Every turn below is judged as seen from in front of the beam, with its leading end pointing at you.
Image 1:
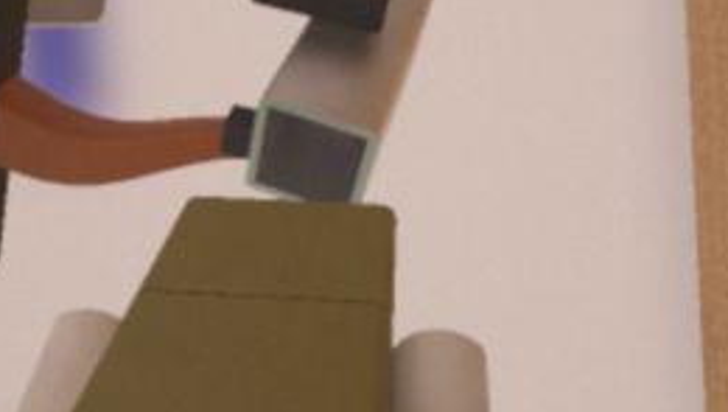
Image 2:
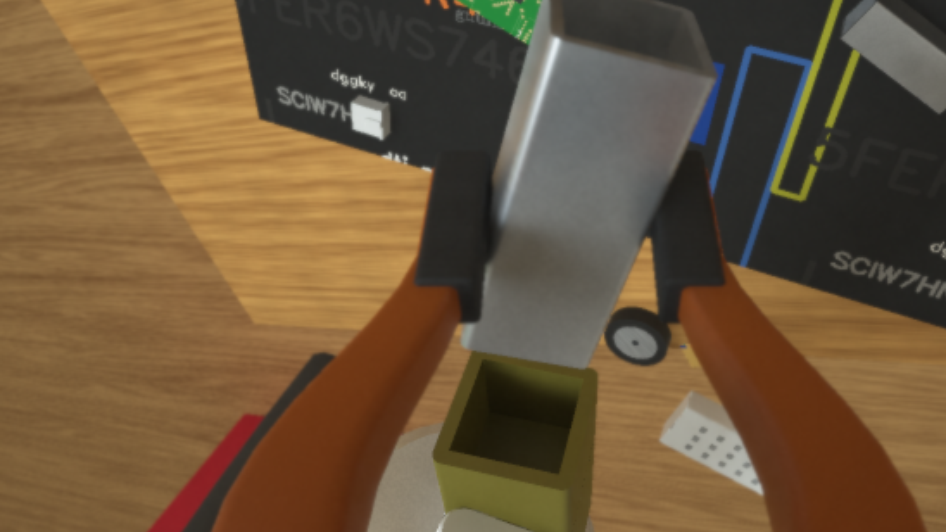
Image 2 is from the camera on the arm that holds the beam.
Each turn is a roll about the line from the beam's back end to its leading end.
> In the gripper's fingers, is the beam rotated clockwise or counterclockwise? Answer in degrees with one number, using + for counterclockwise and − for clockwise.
-2
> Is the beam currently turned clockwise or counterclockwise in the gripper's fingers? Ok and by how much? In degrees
clockwise, 2°
